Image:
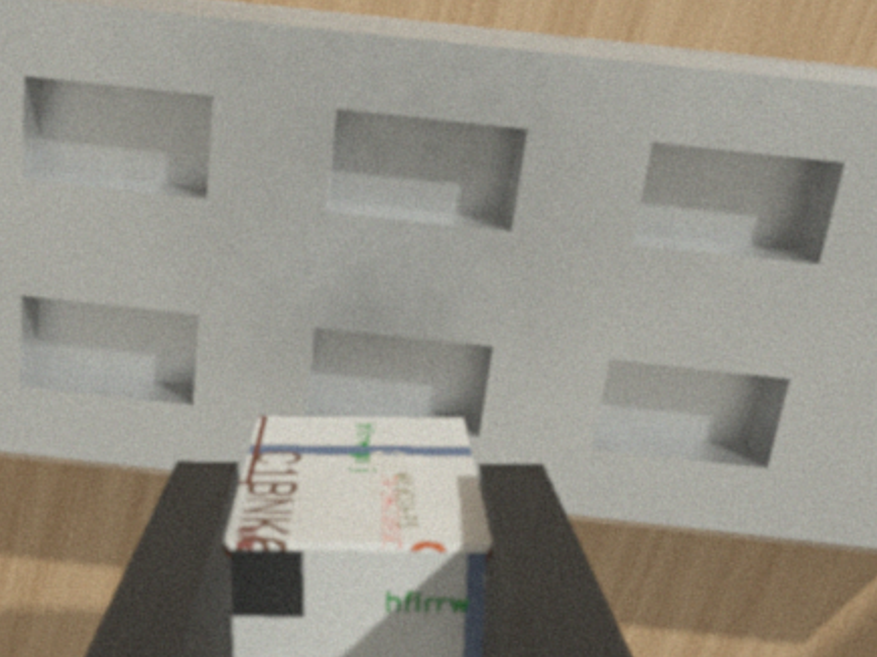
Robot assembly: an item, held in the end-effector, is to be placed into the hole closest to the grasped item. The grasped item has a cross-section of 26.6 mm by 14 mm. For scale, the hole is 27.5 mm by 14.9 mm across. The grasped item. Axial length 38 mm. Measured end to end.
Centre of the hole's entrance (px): (397, 382)
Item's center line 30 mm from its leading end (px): (358, 570)
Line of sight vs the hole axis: 19 deg
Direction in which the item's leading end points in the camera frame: [0.05, -0.33, 0.94]
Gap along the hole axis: 28.7 mm
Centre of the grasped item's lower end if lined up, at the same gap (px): (401, 452)
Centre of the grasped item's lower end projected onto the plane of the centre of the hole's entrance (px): (362, 394)
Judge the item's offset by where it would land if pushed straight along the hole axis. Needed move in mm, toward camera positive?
1.9 mm
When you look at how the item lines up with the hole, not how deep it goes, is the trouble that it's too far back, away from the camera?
Yes
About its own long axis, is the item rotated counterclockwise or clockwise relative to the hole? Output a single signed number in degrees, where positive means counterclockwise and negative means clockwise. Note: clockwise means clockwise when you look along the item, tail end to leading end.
6
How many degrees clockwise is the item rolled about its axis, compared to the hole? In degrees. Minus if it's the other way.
-6
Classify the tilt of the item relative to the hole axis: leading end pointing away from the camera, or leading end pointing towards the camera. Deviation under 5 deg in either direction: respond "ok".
ok
